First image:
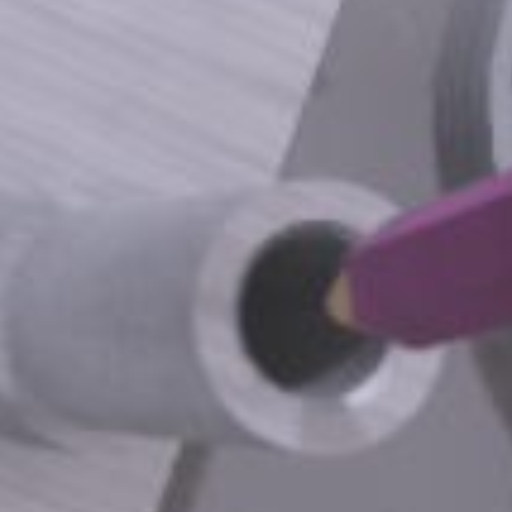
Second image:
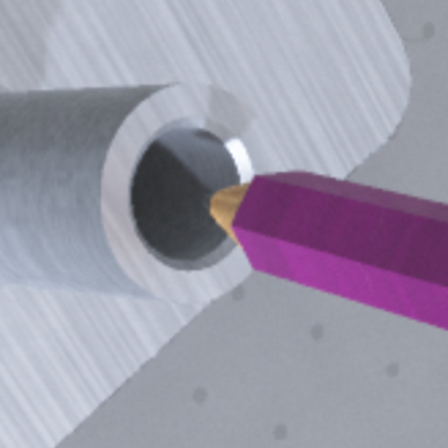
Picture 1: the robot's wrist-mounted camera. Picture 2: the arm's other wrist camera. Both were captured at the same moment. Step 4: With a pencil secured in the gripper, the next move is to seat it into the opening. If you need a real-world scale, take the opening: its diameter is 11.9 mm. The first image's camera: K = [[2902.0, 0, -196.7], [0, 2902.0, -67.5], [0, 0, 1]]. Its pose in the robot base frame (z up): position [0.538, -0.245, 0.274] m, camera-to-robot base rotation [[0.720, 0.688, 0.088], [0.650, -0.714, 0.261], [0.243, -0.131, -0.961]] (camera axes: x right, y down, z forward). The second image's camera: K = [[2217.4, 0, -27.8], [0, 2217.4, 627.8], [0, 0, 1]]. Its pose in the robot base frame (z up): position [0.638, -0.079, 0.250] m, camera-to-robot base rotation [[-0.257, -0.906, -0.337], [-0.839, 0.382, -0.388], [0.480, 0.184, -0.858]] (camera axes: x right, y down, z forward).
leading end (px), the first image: (329, 310)
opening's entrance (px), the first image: (321, 315)
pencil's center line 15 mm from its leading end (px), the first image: (423, 277)
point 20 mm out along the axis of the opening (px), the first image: (450, 314)
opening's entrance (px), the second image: (192, 194)
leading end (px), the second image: (206, 200)
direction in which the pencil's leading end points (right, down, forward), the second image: [-0.41, -0.30, 0.86]
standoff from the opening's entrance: 2 mm
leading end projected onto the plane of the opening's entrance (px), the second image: (193, 200)
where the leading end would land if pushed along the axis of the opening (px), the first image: (317, 310)

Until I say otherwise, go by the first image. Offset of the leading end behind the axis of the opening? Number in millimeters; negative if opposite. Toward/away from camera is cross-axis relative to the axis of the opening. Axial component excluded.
0

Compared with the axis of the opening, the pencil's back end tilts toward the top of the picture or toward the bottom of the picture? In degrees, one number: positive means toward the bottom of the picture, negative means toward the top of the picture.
-8

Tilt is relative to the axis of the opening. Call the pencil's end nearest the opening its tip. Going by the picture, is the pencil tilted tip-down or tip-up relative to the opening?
tip-down

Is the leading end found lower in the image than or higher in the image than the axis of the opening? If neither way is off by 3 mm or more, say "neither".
neither

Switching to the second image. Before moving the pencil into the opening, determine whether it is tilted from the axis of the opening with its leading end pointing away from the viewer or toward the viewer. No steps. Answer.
away

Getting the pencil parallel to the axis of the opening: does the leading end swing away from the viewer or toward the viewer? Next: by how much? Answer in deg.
4° toward

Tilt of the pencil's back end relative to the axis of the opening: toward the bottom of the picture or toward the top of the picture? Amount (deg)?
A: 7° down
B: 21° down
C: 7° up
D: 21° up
A

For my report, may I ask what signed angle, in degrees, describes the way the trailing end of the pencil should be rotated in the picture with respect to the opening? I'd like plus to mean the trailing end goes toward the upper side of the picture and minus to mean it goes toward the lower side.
+7°
